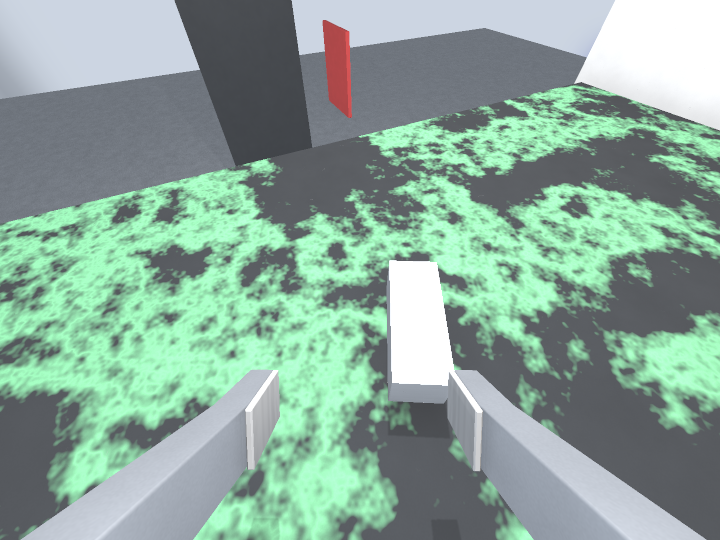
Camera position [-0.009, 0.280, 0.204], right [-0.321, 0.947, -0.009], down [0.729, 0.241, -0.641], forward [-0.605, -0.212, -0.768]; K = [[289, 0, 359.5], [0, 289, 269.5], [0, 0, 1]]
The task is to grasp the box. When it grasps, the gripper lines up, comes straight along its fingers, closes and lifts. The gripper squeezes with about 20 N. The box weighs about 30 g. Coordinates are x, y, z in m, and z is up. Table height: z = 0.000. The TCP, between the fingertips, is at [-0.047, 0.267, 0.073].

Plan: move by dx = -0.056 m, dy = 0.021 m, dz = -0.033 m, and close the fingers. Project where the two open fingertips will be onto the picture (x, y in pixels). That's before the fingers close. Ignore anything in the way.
[364, 332] and [482, 332]

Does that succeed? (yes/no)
yes

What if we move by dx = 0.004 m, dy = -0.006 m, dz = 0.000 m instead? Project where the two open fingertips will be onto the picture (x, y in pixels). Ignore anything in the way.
[262, 398] and [431, 398]

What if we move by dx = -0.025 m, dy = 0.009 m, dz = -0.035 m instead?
[327, 374] and [455, 374]

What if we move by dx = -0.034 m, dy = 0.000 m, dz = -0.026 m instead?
[318, 348] and [445, 348]

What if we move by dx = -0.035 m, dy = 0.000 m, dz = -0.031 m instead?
[319, 351] and [443, 351]

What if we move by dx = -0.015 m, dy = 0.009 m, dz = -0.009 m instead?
[315, 375] and [467, 376]

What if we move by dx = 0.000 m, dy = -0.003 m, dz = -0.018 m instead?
[282, 403] and [433, 403]

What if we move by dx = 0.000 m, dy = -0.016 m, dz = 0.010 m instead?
[241, 374] and [415, 374]
